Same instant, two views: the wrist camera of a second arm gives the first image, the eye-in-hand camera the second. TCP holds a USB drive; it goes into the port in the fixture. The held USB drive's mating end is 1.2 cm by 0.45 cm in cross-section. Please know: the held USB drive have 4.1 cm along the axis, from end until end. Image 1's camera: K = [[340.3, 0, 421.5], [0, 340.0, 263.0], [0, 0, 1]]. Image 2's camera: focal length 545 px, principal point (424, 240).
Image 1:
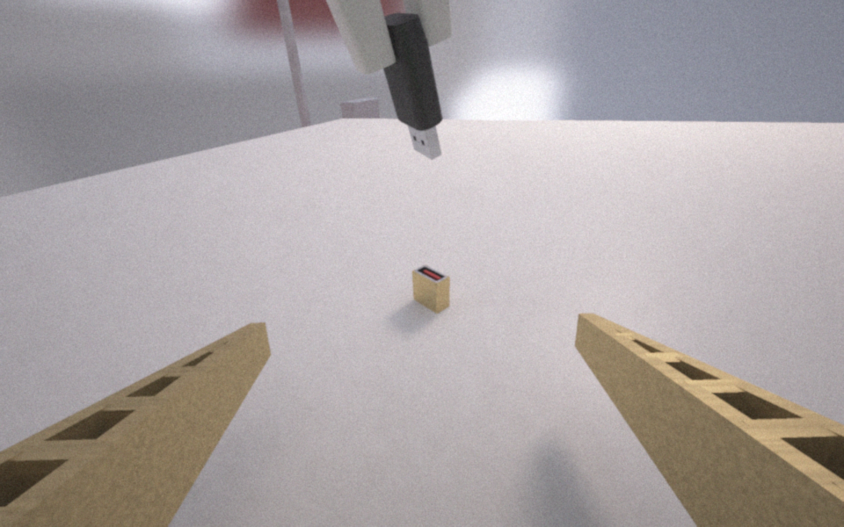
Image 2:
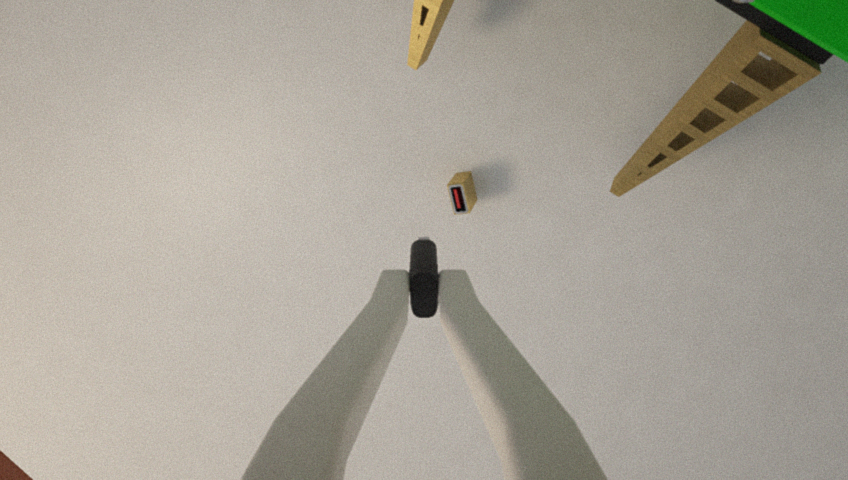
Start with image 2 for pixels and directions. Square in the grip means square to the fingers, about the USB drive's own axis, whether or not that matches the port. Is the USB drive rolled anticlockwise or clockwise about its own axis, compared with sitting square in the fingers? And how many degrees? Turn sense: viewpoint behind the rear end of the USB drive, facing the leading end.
1° anticlockwise
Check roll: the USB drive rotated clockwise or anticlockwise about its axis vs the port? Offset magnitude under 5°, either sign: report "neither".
Clockwise
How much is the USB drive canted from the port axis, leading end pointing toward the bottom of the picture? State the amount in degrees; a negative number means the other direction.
9
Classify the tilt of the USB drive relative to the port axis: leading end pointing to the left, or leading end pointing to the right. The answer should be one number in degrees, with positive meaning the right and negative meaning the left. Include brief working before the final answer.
Leading end at (424, 250)
30 mm back along its center line: (424, 282)
If it were straight, that would be at (396, 292)
The difference has a component of 26.0 px to the right
At about 2.79 px/mm, that's 26.0 / 2.79 = 9.3 mm
Its rear end leans asin(9.3 / 30) = 18° that way, so its leading end points to the left
Answer: -18
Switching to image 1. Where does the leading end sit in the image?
(427, 152)
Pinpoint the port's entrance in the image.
(430, 273)
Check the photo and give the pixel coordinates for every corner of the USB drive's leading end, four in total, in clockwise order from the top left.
(413, 150), (423, 144), (442, 154), (431, 160)
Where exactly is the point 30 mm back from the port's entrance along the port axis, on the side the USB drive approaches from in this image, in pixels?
(428, 207)
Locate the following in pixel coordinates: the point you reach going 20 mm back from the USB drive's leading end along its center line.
(413, 95)
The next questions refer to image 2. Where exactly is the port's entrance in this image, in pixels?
(458, 199)
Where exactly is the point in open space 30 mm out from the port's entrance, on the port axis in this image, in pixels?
(439, 227)
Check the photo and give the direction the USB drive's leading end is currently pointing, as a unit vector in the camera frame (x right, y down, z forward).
[0.00, -0.34, 0.94]
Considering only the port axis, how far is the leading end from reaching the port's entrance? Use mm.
50.7 mm
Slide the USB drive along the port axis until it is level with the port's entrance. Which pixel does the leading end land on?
(458, 199)
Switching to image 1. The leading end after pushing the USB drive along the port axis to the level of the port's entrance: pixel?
(430, 273)
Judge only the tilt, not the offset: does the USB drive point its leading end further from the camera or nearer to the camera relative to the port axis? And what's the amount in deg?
17° further
